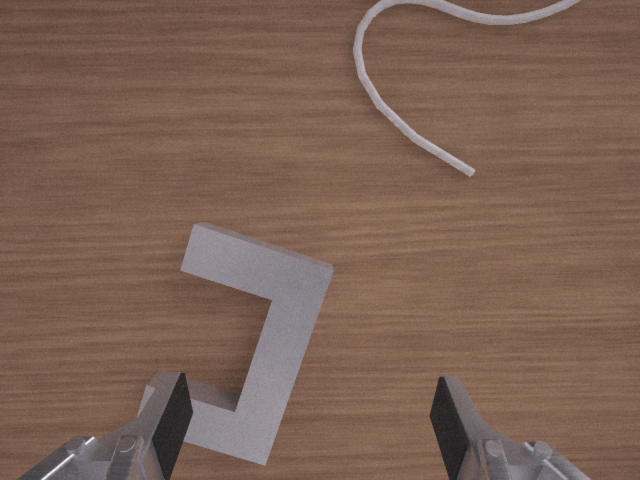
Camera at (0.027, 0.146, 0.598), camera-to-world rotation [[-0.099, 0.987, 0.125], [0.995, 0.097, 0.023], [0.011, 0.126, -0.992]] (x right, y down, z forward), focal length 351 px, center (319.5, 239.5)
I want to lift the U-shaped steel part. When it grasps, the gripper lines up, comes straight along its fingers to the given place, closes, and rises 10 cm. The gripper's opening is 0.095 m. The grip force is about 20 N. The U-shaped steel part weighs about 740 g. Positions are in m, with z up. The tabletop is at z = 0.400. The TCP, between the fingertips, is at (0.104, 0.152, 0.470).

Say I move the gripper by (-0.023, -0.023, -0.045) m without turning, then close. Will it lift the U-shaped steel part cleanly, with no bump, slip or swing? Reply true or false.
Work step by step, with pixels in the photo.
Open fingertips: (177, 296) and (365, 299)
Their height above the table: 0.025 m
Way in: clear.
Between the pads: nothing. They close 0.004 m short of it.
Answer: false

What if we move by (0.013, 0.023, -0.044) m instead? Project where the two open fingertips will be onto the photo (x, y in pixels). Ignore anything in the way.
(264, 372) and (446, 375)
